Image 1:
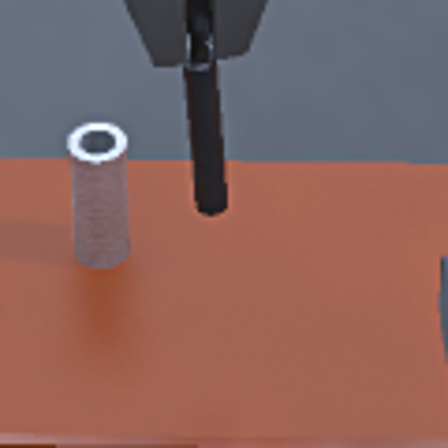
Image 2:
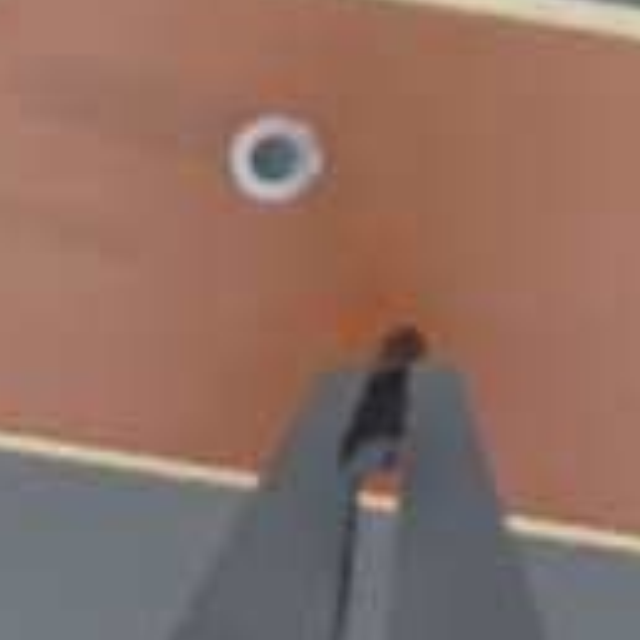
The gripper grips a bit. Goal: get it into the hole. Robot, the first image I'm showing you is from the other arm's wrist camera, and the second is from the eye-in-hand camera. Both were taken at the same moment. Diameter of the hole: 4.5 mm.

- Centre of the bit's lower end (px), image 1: (212, 206)
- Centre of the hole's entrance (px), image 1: (97, 142)
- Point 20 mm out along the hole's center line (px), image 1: (91, 9)
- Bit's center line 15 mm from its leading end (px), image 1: (203, 108)
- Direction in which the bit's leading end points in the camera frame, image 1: [0.06, 0.80, 0.60]
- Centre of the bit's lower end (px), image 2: (404, 347)
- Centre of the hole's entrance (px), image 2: (273, 159)
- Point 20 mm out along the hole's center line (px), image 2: (260, 163)
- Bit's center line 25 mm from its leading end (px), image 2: (389, 394)
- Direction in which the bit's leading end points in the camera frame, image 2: [0.00, 0.02, 1.00]
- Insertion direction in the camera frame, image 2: [-0.06, 0.05, 1.00]
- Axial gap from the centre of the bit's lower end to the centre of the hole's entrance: 2.8 mm
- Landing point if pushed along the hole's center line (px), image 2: (404, 344)
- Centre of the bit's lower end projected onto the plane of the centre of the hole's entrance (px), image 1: (212, 225)
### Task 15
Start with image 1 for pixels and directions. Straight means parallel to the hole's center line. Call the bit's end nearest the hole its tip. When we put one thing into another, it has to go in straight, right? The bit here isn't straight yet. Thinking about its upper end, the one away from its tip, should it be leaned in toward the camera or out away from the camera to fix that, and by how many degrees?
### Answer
Out away from the camera, 2 degrees.
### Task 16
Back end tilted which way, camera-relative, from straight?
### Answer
Toward the camera.
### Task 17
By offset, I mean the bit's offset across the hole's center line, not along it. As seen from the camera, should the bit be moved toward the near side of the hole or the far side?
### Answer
far
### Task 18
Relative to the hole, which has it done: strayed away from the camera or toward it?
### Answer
toward
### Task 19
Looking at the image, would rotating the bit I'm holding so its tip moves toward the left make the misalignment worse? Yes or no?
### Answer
No
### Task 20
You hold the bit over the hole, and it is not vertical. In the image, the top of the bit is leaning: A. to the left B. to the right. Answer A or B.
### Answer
A
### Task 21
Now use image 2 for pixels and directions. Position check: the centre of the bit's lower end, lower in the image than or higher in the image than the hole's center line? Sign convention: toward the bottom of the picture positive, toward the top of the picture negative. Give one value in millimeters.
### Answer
16.1
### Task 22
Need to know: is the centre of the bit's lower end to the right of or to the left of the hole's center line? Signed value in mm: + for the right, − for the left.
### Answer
11.4
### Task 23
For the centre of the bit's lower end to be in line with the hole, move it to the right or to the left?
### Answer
Left
